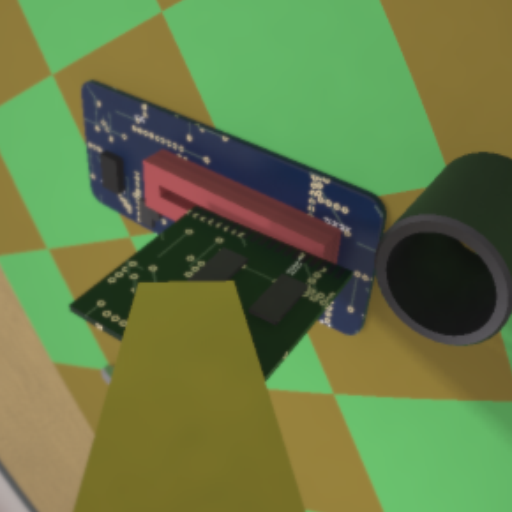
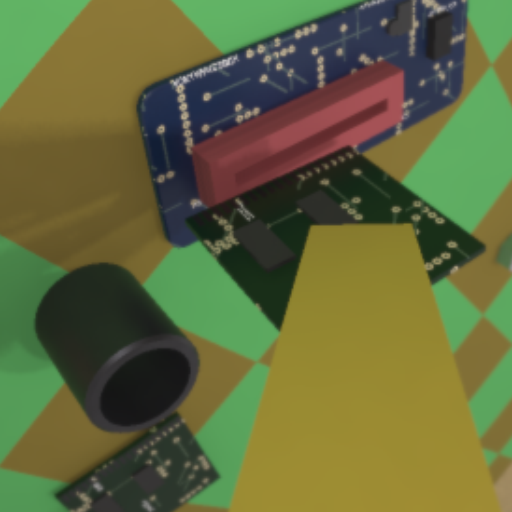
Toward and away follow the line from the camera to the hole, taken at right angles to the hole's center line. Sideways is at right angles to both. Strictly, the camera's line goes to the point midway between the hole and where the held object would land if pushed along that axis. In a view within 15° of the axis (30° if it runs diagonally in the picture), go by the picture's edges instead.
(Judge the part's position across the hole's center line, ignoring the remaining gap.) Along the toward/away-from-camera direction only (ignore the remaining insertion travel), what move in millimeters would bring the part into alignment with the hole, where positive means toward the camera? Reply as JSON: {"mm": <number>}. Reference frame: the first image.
{"mm": -11}
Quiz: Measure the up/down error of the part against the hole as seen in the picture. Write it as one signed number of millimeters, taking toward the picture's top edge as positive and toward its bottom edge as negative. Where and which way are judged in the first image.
-9 mm
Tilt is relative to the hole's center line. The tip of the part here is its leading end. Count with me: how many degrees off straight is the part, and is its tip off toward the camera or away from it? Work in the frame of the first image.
2 degrees, away from the camera.
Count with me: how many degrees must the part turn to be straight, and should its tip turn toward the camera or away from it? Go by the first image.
2 degrees, toward the camera.
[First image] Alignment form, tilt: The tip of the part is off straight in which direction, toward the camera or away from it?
The tip is off straight by 2° away from the camera.
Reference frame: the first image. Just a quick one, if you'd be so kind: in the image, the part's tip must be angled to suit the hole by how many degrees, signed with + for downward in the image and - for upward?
+3°
